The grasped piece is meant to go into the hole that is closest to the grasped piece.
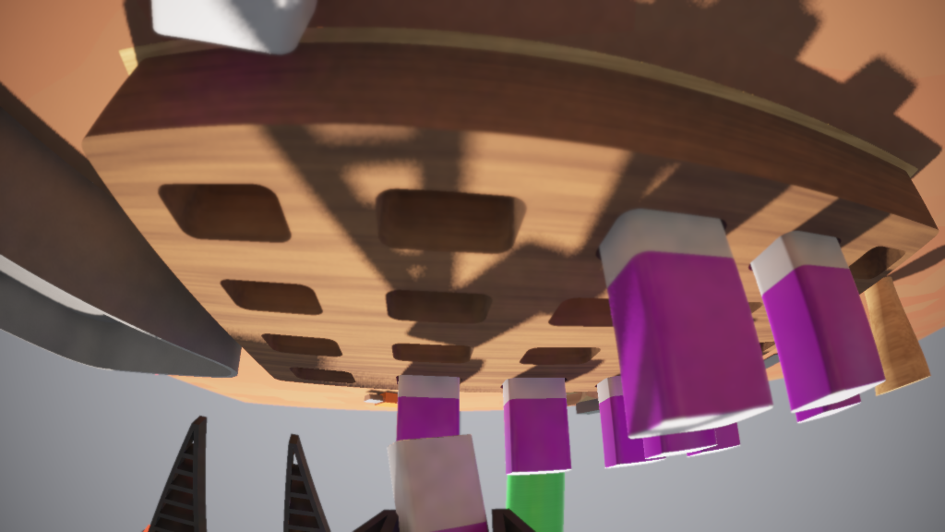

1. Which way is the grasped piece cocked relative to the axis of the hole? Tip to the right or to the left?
left

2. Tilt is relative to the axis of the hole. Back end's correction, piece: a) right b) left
b

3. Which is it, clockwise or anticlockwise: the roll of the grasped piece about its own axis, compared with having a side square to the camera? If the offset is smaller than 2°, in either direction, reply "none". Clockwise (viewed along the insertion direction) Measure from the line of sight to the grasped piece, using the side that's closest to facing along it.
clockwise

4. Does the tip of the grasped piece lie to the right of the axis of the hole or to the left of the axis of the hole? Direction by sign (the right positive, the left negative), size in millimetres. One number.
-0.4

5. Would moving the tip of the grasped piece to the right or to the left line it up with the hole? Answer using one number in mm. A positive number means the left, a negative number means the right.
-0.4

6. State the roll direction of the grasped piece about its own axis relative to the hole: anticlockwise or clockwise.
clockwise

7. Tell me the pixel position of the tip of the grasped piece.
[428, 441]

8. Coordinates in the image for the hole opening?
[432, 353]

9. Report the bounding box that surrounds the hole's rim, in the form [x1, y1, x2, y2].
[391, 342, 475, 363]

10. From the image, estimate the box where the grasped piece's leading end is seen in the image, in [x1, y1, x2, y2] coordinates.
[385, 433, 474, 447]

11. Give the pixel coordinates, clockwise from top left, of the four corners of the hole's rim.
[391, 342], [475, 345], [468, 363], [393, 360]

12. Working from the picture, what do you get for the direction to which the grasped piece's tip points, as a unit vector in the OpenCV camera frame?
[-0.17, -0.86, 0.49]

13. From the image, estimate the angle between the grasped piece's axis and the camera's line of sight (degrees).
82.9

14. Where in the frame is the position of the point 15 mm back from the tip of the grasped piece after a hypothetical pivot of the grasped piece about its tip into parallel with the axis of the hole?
[428, 496]

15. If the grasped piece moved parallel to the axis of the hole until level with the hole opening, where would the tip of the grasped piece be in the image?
[430, 354]
